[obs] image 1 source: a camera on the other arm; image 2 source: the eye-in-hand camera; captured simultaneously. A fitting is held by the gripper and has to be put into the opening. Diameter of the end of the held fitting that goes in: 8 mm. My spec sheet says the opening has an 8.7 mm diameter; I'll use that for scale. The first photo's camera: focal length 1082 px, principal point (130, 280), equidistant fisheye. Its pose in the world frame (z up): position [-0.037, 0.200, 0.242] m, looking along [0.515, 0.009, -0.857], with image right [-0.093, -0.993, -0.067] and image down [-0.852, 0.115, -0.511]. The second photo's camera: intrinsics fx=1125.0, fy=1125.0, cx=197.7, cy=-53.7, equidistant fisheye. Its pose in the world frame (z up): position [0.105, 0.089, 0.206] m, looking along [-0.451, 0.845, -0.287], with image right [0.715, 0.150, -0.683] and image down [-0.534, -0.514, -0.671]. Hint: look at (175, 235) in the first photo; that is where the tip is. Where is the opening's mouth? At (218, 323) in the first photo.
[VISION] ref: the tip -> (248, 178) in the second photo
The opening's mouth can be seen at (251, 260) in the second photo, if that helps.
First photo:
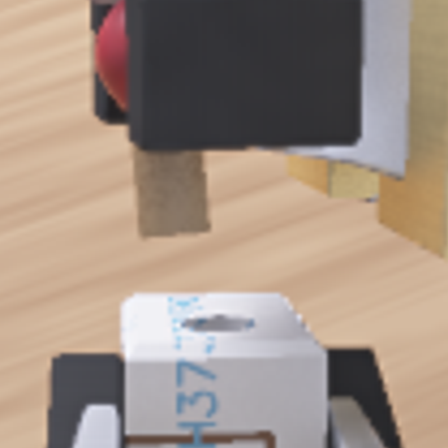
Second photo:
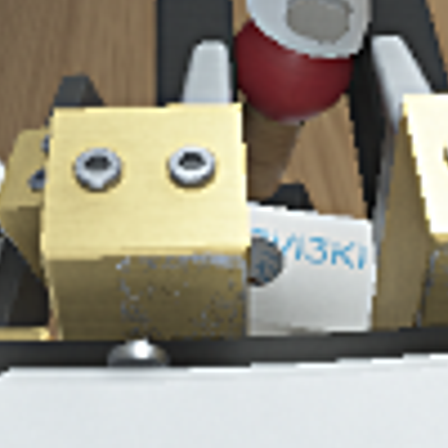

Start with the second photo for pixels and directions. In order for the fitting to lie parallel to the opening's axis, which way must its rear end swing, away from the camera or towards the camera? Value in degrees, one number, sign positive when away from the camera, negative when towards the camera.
-4
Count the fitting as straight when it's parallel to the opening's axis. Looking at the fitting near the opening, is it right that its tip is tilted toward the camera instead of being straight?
Yes
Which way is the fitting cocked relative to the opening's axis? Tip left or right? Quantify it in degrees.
Left, 9 degrees
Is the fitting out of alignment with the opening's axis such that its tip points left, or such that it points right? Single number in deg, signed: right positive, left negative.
-9
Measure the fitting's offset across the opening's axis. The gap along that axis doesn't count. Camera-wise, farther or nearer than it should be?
Farther
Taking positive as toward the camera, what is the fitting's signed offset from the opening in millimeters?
-5.0 mm
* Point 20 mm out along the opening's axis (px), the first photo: (216, 150)
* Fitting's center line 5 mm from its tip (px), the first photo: (171, 191)
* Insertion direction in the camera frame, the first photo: [0.02, 0.98, 0.19]
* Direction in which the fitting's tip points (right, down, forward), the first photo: [0.09, 1.00, 0.04]
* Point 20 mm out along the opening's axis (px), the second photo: (267, 160)
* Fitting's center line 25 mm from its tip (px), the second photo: (303, 32)
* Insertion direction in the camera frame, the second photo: [-0.06, 0.79, 0.60]
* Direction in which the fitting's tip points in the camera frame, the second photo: [-0.22, 0.80, 0.56]
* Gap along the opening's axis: 10.7 mm
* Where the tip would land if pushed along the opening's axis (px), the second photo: (241, 229)
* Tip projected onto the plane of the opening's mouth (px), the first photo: (176, 328)
